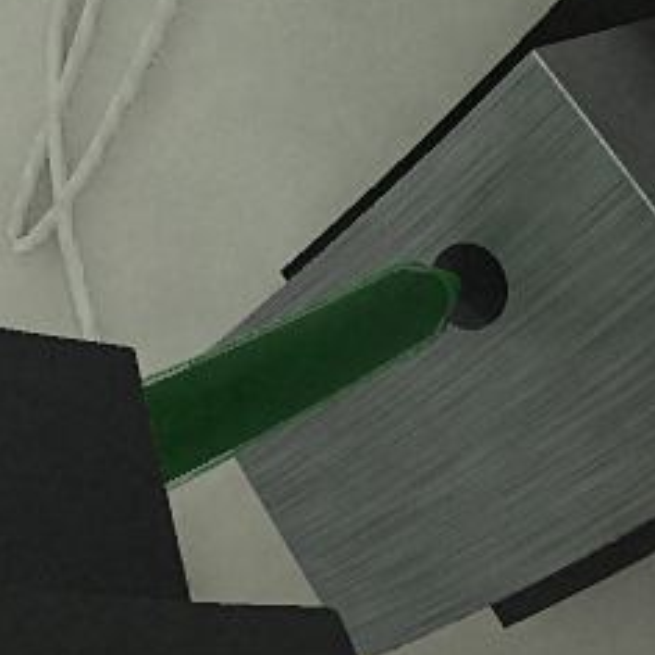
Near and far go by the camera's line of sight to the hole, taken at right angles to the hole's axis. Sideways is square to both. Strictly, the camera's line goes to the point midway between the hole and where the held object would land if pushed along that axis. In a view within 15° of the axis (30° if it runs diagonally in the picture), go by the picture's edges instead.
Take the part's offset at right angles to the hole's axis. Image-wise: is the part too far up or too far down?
Too far up

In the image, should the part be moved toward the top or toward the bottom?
Bottom

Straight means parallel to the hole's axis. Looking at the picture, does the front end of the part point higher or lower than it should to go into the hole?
higher

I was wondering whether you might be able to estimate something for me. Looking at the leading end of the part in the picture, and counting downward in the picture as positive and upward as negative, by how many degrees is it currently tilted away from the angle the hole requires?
-1.9°

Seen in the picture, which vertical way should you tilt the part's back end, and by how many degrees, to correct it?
Up, 1.9°

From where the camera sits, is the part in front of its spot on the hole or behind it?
behind

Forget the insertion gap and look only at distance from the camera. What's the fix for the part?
Move it toward the camera.
